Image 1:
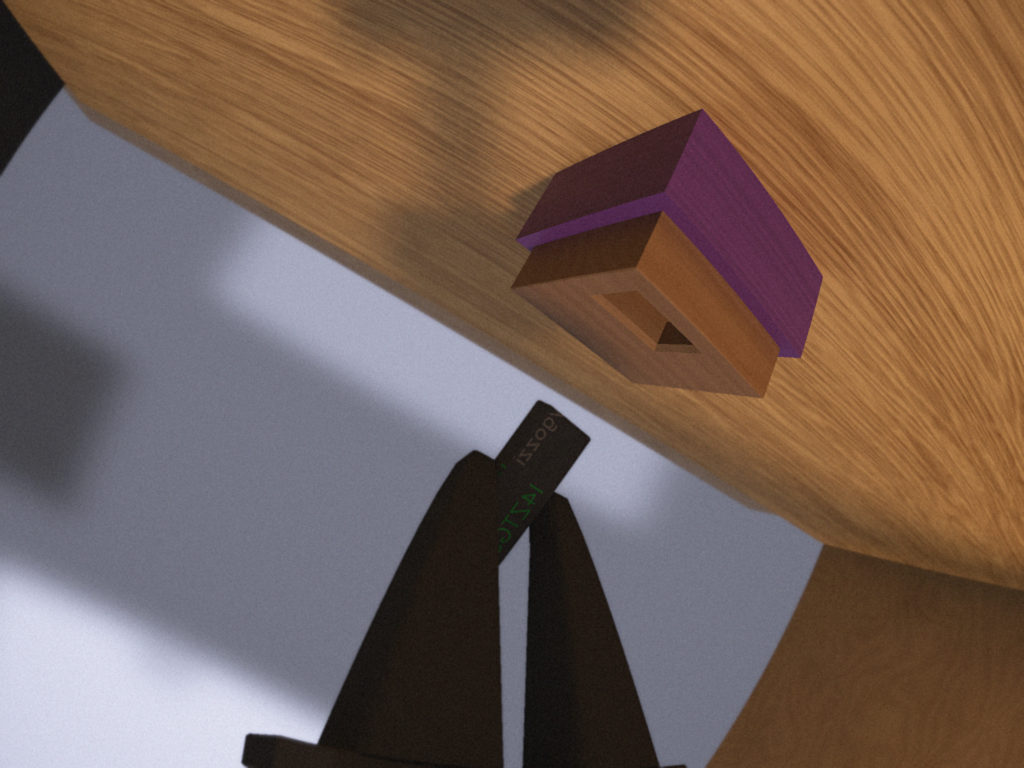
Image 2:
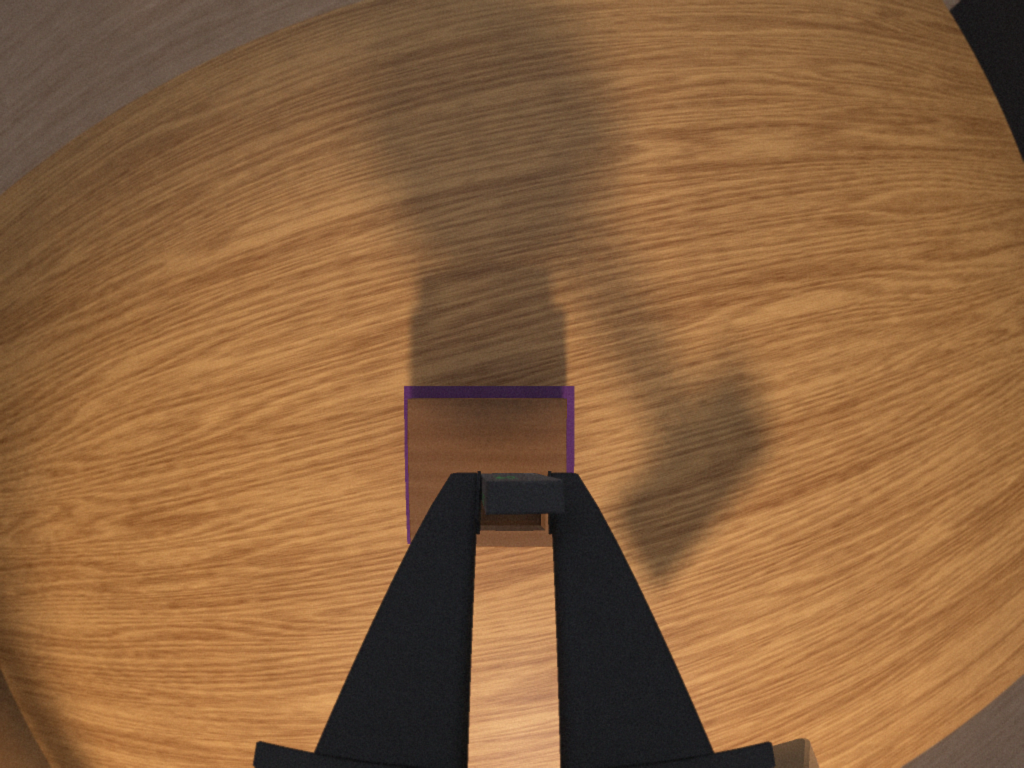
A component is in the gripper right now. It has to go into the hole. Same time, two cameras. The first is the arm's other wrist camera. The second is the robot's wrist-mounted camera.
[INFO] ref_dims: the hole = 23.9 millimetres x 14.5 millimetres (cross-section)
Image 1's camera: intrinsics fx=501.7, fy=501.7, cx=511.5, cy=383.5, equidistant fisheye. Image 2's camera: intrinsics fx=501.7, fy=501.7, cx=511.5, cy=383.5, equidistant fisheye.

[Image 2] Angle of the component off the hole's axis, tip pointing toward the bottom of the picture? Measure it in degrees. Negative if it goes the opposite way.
7
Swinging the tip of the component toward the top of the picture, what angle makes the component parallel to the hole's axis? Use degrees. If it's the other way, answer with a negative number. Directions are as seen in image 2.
7
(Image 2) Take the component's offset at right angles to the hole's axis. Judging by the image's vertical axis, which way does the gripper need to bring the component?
Down
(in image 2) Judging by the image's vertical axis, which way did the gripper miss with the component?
Up
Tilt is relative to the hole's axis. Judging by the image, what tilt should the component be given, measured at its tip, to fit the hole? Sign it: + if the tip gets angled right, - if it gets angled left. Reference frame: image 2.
5°
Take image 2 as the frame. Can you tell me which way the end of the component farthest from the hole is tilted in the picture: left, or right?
Right
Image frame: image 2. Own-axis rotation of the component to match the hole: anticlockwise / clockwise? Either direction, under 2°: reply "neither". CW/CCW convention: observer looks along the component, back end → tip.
neither
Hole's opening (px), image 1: (646, 324)
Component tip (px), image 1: (565, 418)
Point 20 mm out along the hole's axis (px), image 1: (614, 394)
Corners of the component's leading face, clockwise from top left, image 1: (540, 400), (551, 405), (589, 436), (578, 430)
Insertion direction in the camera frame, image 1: [0.46, -0.87, 0.17]
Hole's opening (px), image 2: (508, 507)
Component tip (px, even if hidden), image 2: (507, 484)
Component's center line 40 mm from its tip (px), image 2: (521, 494)
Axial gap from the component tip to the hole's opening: 28.7 mm
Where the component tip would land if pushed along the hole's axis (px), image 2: (508, 469)
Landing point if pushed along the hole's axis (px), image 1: (611, 325)
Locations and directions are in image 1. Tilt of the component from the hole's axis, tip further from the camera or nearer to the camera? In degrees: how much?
Nearer, 3°
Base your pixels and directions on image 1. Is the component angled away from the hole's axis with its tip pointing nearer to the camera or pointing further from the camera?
Nearer
